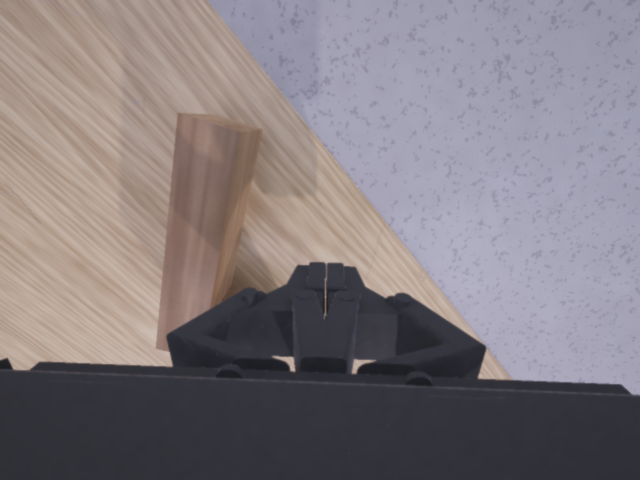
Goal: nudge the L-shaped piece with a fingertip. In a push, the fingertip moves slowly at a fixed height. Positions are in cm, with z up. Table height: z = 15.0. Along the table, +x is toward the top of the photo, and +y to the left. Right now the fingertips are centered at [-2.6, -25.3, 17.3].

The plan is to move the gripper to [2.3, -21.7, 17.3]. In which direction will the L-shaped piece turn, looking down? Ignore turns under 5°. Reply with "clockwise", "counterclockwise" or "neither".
counterclockwise

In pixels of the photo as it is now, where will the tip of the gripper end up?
[207, 141]

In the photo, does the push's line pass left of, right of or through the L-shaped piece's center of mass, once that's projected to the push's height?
Right of it

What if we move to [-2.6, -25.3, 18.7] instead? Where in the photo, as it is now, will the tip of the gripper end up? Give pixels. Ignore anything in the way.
[325, 308]

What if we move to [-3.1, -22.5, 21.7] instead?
[197, 402]

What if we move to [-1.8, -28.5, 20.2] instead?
[454, 320]

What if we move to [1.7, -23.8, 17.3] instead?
[276, 160]
